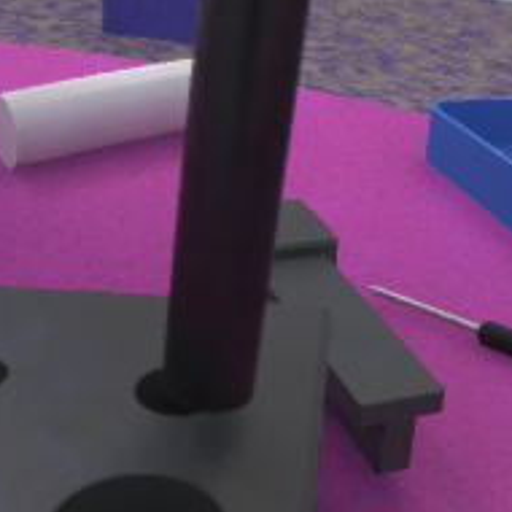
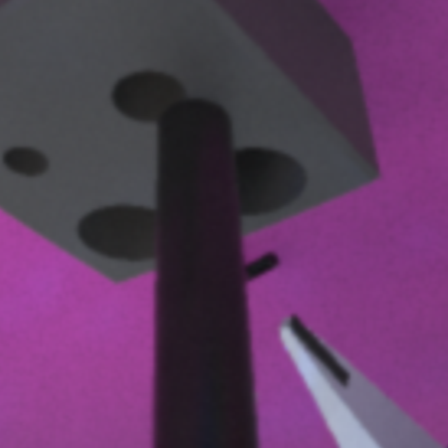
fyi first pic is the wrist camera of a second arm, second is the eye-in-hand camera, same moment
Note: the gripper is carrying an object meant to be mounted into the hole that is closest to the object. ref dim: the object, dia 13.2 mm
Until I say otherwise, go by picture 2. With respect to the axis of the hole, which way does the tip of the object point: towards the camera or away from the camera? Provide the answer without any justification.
away
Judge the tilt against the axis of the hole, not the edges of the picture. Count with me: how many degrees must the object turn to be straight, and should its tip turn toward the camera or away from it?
6 degrees, toward the camera.
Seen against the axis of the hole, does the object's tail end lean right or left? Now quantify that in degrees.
right, 2 deg
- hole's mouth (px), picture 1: (179, 389)
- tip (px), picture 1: (207, 388)
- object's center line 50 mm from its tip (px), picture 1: (250, 33)
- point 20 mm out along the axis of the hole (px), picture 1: (177, 270)
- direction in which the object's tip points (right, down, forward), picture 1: [-0.13, 0.81, 0.57]
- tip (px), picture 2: (194, 126)
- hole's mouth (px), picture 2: (149, 97)
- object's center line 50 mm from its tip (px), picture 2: (203, 382)
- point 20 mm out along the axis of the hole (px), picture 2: (143, 188)
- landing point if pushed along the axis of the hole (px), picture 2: (194, 105)
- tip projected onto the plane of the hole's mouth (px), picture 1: (207, 417)
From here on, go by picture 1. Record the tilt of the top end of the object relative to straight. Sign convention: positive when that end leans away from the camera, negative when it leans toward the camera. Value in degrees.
3°
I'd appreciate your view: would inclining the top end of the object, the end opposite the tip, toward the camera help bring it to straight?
Yes
